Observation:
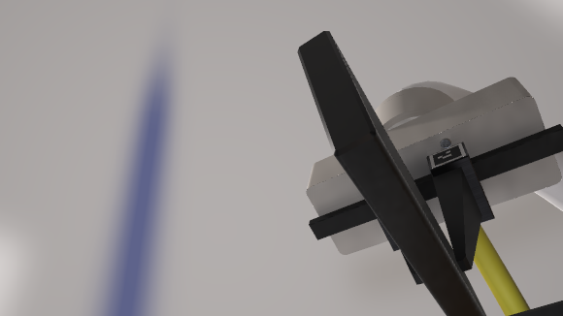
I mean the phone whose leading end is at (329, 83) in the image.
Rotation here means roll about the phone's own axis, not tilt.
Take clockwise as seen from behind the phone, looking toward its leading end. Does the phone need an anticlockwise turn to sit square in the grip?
Yes
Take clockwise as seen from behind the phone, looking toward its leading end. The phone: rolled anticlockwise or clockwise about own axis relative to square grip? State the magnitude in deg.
6.9° clockwise
